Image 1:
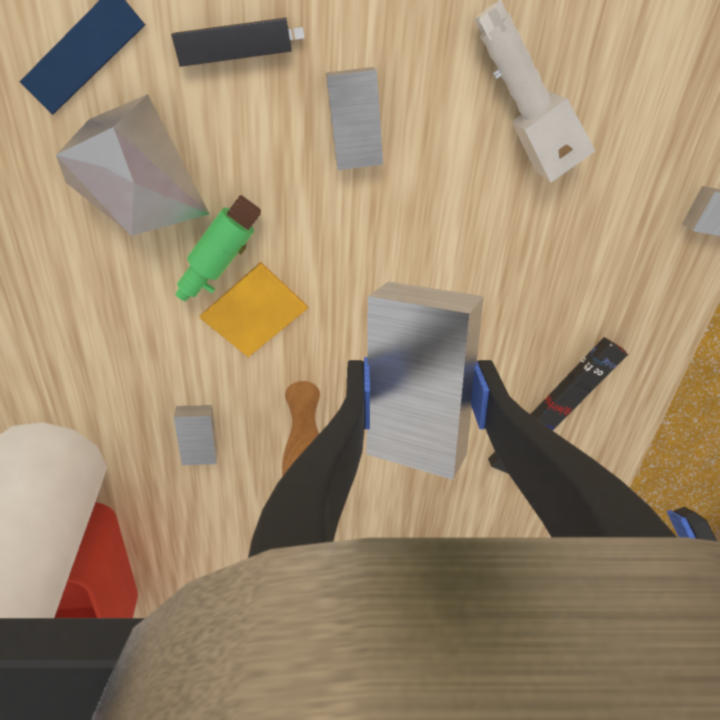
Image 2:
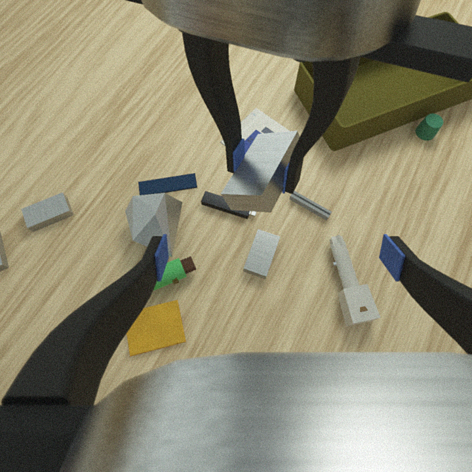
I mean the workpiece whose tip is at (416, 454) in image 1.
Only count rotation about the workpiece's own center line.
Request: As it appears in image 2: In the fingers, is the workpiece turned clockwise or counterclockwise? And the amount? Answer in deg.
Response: counterclockwise, 26 deg
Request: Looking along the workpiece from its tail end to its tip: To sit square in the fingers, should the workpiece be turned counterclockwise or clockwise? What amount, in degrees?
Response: counterclockwise, 26 deg
